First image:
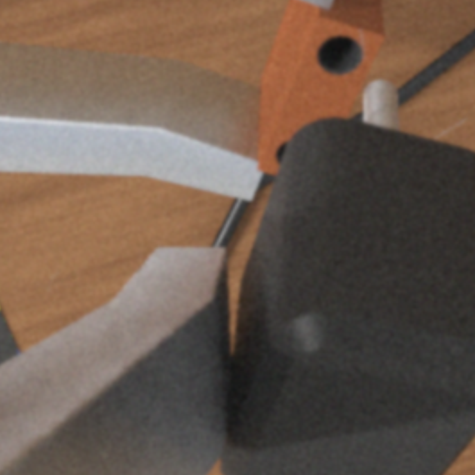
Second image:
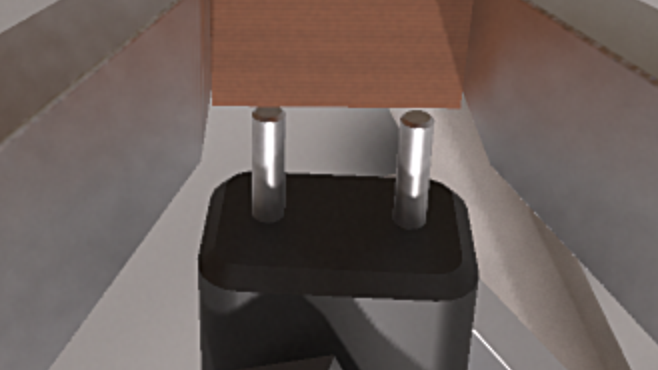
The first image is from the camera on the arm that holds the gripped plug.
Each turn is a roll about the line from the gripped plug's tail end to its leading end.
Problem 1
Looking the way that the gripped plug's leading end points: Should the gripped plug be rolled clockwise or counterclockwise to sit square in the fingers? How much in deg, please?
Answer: counterclockwise, 16°

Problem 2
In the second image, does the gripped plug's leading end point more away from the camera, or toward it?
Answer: toward

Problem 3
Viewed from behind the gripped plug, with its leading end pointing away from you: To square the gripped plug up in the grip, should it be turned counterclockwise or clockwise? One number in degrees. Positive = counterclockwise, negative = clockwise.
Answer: 16

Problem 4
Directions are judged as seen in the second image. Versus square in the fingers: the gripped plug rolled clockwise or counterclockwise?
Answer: counterclockwise
